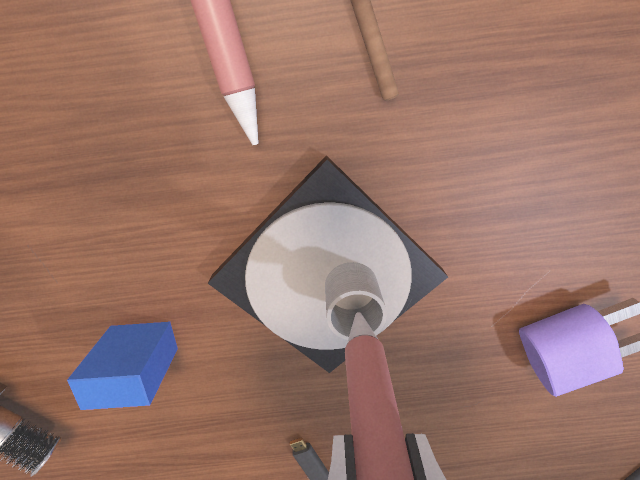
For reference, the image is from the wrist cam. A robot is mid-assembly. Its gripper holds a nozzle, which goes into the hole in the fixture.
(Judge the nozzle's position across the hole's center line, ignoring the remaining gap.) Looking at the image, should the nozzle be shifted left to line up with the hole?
Yes
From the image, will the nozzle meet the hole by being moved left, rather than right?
Yes
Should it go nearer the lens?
No
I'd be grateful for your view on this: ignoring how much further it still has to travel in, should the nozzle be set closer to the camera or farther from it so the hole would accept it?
farther
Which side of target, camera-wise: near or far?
Near.
